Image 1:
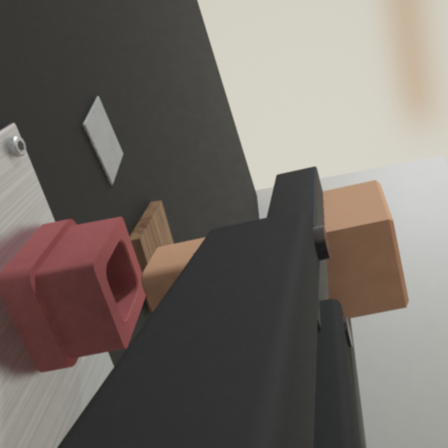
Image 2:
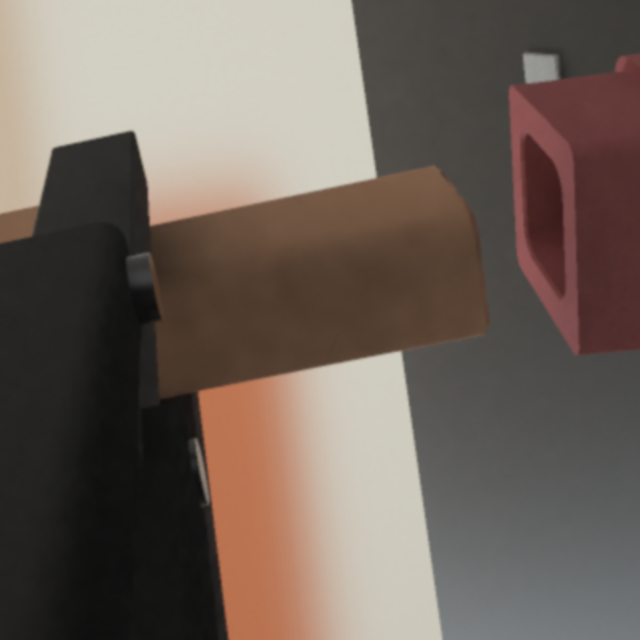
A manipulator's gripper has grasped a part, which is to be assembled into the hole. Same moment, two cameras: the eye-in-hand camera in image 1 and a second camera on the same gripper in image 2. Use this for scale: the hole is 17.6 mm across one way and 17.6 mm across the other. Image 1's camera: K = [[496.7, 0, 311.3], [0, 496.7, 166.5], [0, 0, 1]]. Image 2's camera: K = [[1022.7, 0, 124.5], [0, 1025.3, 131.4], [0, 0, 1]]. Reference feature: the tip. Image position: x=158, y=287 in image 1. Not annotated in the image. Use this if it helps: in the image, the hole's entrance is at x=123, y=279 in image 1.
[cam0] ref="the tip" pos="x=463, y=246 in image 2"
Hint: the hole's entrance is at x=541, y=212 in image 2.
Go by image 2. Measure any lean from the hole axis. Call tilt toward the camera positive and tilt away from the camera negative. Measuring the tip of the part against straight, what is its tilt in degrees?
-3°
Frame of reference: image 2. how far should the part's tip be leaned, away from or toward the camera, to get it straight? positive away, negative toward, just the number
-3°
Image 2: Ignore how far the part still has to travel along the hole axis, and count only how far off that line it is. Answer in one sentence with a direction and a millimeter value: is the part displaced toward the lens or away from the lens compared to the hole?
It is displaced 7 mm toward the lens.
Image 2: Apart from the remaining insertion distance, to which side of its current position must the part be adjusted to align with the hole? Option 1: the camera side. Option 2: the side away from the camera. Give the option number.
2
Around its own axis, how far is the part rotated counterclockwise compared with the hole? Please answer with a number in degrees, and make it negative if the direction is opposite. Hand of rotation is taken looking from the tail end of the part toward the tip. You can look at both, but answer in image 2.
-3
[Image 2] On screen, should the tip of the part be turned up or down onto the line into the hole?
down
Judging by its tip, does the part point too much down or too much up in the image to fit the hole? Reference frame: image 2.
up
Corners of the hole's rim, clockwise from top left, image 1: x=122, y=236, x=139, y=286, x=125, y=325, x=104, y=270
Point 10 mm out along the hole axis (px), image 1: x=159, y=272
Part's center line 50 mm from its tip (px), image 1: x=343, y=249
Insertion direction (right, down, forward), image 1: [-0.98, 0.18, -0.03]
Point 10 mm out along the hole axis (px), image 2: x=461, y=221
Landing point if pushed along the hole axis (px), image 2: x=559, y=236
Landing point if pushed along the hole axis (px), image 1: x=116, y=295
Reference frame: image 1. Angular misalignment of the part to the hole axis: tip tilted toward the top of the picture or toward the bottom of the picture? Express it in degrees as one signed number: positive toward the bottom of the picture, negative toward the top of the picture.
1
